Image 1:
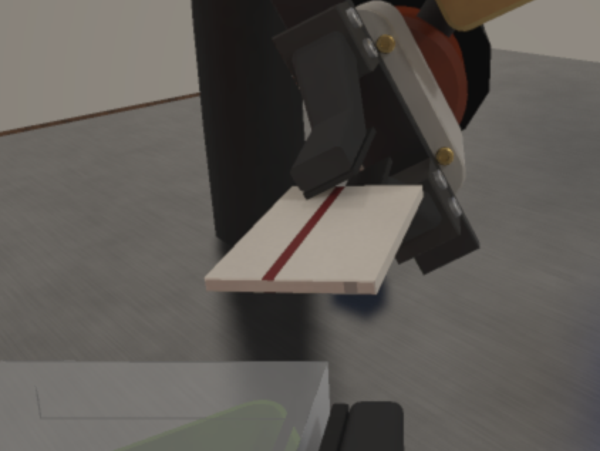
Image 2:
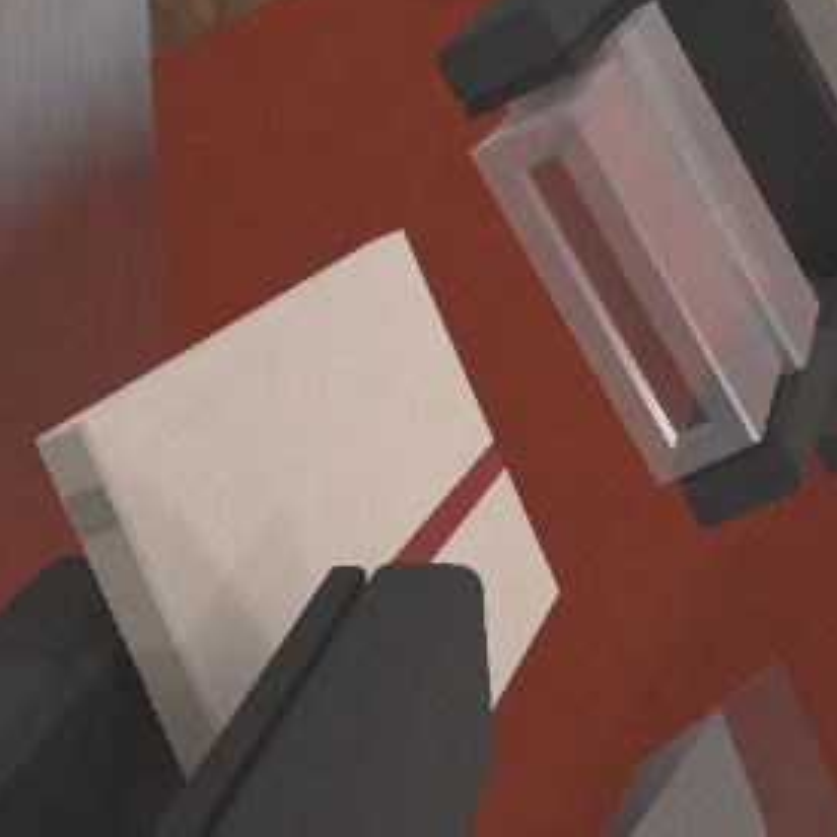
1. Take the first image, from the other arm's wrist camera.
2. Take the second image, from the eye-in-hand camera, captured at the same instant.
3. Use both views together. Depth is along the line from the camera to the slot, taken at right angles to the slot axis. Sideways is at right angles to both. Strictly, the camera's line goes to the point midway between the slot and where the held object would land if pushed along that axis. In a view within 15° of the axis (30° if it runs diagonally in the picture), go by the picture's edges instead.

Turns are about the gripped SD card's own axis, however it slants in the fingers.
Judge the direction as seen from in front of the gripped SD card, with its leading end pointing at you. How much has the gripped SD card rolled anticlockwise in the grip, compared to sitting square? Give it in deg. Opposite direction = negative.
-23
